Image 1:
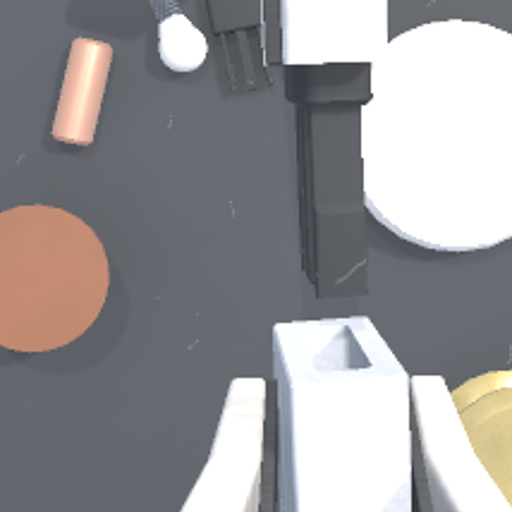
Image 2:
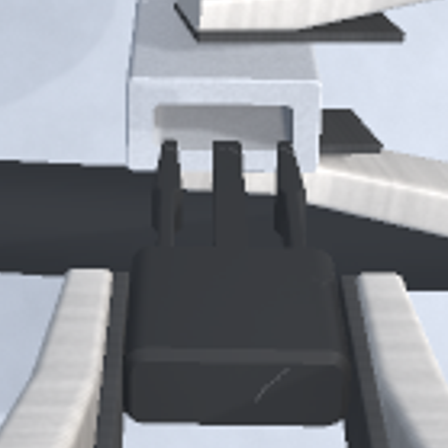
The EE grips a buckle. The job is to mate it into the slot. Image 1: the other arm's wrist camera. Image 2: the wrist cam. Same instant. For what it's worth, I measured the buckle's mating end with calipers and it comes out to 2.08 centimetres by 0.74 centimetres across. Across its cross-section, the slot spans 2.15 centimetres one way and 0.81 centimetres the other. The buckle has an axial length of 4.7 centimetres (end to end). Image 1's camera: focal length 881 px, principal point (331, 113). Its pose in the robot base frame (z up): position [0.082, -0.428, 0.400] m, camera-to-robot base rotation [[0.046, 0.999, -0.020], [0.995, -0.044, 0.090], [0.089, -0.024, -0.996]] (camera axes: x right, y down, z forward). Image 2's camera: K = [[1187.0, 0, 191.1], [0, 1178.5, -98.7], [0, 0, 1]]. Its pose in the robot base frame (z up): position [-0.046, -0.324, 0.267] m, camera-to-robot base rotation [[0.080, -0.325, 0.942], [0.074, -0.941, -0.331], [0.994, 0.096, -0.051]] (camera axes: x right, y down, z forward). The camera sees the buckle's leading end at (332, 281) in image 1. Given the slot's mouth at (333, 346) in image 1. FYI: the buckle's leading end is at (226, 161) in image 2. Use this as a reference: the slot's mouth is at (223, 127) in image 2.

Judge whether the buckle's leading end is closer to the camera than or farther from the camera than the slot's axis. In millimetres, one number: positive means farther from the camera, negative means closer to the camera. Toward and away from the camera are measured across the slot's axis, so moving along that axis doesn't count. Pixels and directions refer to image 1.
-0.2
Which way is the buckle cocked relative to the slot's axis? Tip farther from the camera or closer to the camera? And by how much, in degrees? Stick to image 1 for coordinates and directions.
0 deg
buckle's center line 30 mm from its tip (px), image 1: (325, 83)
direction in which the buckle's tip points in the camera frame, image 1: [0.04, 1.00, 0.05]
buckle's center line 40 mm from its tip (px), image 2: (234, 349)
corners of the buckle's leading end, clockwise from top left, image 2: (162, 138), (291, 140), (289, 184), (162, 182)
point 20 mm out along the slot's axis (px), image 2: (226, 201)
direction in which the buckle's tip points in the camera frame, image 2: [0.01, -0.33, 0.94]
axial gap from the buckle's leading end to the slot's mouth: 10.2 mm
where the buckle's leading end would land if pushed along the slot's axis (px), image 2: (225, 126)
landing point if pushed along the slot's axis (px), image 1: (335, 347)
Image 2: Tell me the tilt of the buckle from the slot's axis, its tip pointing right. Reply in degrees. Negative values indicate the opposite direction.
0
